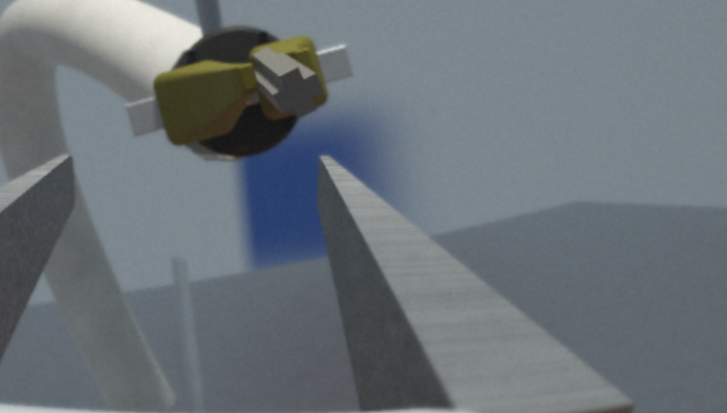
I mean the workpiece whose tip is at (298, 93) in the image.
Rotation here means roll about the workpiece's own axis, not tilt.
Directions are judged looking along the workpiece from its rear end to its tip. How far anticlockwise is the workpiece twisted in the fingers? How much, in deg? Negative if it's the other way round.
-11.3

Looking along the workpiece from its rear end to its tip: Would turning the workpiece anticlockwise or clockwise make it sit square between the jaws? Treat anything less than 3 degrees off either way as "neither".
anticlockwise
